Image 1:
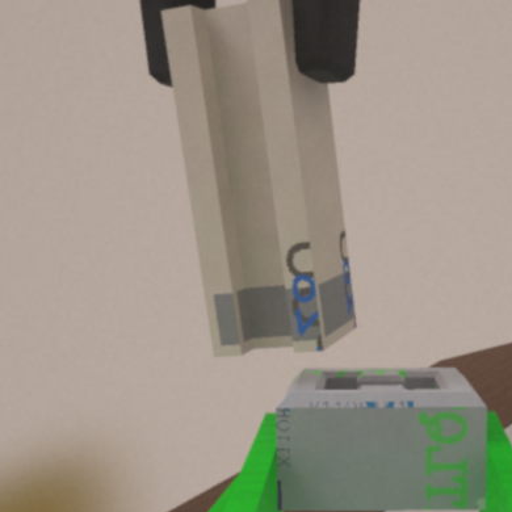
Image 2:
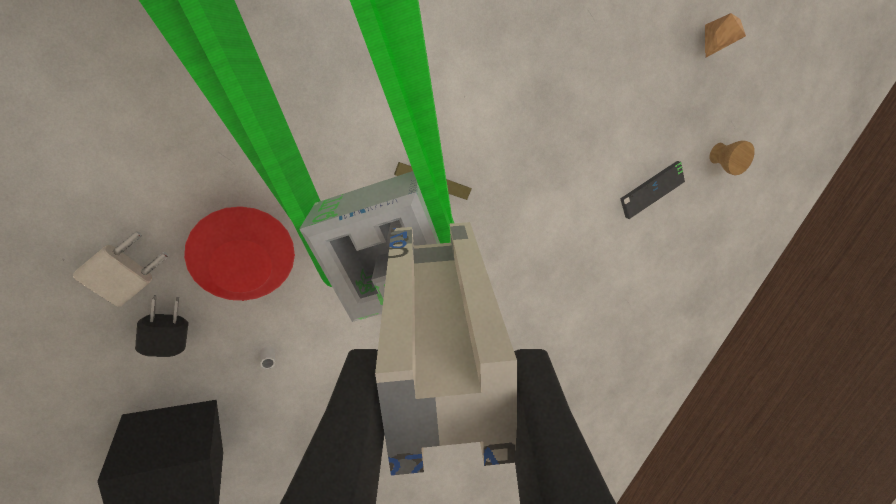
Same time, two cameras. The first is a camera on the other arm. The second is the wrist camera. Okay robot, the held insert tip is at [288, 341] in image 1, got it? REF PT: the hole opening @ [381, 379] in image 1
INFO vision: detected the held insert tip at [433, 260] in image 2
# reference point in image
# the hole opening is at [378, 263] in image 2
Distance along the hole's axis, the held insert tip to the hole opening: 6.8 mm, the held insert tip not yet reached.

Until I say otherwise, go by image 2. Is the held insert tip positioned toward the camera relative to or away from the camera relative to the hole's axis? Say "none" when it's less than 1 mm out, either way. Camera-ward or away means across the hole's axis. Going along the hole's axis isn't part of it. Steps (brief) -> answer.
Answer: Image 2: leading end at [433, 260], hole at [378, 263]
Image 1: leading end at [288, 341], hole at [381, 379]
Let g be the gap along the axis, d the offset away from image 2's camera, and s the offset to the right in image 2
s ≈ 14.3 mm
In image 2 it looks -3.9 mm out along the axis: 0.54 g + 0.83 d - 0.09 s = -3.9
In image 1 it looks 6.7 mm out along the axis: 0.99 g + 0.13 d + 0.07 s = 6.7
Solving: g = 6.7 mm, d = -7.5 mm
So: Toward
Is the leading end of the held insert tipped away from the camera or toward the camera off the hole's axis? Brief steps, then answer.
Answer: Leading end at [433, 260]
50 mm back along its center line: [447, 396]
If it were straight, that would be at [425, 423]
The difference has a component of 28.1 px toward the camera
At about 4.38 px/mm, that's 28.1 / 4.38 = 6.4 mm
Its back end leans asin(6.4 / 50) = 7° that way, so its leading end points away from the camera
So: Away
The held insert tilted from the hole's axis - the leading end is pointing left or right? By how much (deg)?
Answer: Left, 3 deg
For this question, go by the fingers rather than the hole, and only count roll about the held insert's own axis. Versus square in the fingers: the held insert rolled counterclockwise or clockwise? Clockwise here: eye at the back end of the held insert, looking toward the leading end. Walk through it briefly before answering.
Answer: Across its leading end, its midline runs from [395, 264] to [471, 257]
Square in the fingers, that would run from [395, 262] to [471, 259]
So it's rolled about 3° counterclockwise
So: Counterclockwise
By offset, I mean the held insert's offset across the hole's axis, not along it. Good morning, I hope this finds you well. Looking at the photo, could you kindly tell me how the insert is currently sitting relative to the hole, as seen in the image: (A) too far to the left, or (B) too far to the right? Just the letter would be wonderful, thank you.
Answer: B
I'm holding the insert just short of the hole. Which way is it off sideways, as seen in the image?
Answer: Right.
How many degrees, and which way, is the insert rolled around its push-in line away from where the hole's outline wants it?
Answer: 16° clockwise.
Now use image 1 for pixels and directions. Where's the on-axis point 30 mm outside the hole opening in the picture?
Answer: [380, 206]
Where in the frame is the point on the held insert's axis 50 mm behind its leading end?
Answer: [248, 43]
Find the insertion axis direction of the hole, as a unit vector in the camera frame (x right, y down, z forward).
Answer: [0.01, 0.99, 0.12]
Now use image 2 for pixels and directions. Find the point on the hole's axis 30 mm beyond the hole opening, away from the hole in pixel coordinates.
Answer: [359, 336]
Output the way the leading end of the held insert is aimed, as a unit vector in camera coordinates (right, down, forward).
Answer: [-0.07, -0.40, 0.91]
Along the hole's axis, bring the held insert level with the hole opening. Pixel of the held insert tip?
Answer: [434, 247]
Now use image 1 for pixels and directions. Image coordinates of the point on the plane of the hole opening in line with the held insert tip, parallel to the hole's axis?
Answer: [288, 380]
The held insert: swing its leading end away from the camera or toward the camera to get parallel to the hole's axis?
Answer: Toward
